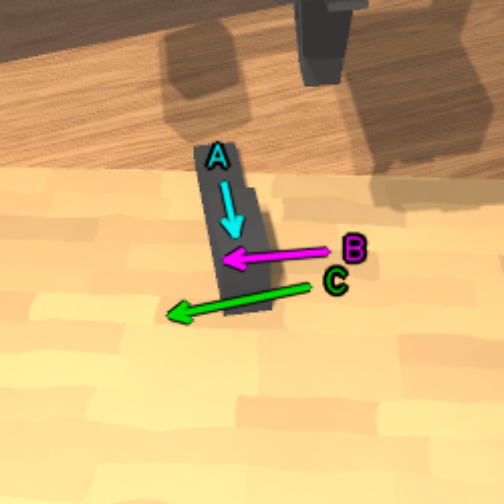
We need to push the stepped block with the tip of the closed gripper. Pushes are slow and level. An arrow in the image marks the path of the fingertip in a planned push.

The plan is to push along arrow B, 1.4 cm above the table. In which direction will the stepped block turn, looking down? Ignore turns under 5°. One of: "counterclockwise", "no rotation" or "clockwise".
clockwise
